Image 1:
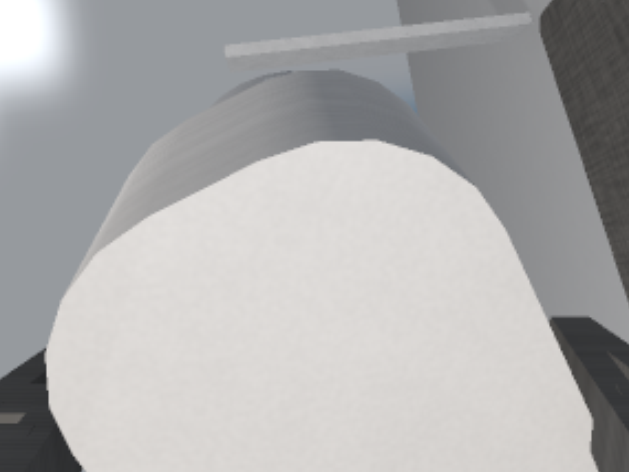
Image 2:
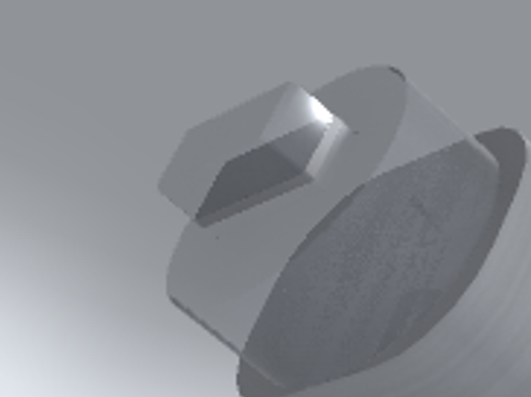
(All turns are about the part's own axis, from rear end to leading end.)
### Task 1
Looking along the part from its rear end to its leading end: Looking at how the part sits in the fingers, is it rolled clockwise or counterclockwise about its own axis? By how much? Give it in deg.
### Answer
25.7° counterclockwise
